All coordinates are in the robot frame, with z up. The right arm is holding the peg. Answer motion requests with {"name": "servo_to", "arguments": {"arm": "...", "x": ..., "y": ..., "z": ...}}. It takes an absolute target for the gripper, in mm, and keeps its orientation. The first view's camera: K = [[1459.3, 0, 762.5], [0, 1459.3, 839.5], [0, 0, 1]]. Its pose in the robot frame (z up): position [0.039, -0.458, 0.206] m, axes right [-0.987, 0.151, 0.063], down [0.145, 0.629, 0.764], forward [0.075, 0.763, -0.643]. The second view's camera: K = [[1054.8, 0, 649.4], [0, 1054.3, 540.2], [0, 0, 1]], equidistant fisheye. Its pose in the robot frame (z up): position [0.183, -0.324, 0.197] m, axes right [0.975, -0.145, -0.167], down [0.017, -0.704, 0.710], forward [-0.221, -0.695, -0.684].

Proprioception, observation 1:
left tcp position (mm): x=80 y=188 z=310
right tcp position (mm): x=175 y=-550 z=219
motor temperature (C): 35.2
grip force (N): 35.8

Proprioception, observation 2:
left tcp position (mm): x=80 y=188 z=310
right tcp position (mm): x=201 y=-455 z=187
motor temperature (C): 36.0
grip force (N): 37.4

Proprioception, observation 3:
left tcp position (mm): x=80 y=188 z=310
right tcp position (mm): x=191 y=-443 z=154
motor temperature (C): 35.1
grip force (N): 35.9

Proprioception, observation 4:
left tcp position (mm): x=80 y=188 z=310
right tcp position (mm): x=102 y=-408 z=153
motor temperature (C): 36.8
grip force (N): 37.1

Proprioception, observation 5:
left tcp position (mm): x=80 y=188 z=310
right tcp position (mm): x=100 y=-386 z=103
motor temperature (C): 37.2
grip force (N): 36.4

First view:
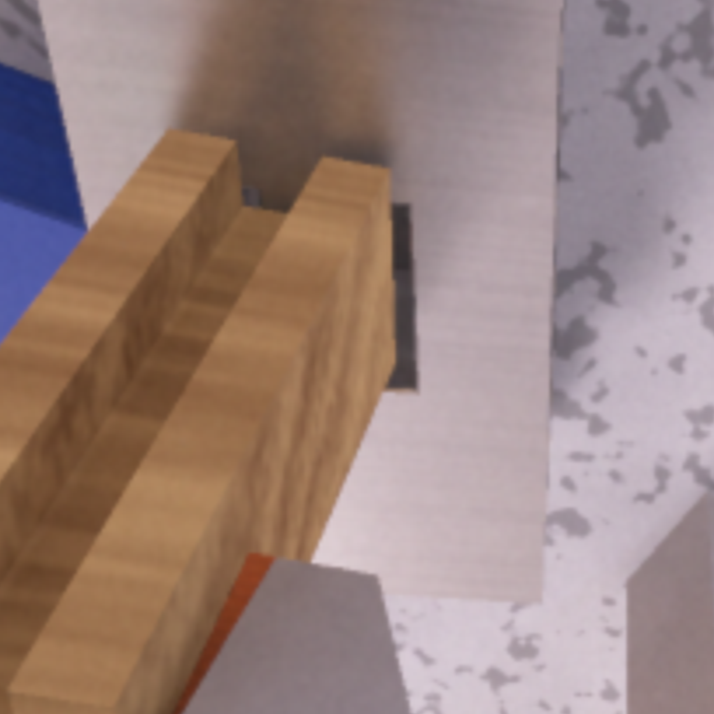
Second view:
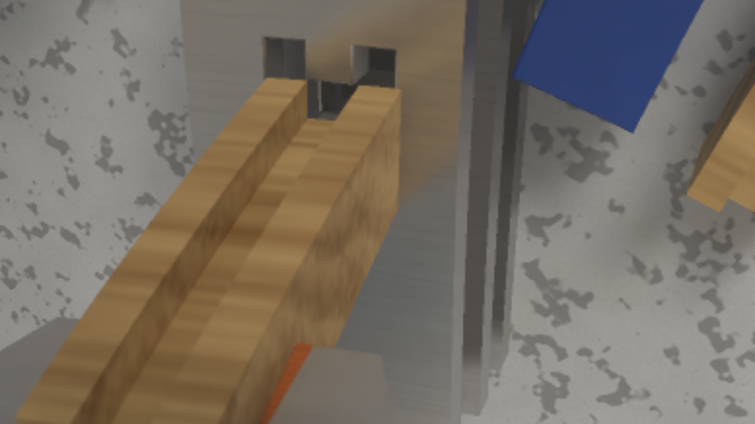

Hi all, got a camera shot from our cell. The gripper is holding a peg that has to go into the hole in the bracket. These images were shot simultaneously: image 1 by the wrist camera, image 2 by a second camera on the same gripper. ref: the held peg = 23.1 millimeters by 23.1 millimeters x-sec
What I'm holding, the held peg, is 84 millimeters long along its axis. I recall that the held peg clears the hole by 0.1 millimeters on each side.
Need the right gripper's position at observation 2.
x=201 y=-455 z=187

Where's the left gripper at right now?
x=80 y=188 z=310

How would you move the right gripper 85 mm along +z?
{"name": "servo_to", "arguments": {"arm": "right", "x": 100, "y": -386, "z": 188}}

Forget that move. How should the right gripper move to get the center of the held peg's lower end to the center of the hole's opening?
{"name": "servo_to", "arguments": {"arm": "right", "x": 100, "y": -380, "z": 101}}
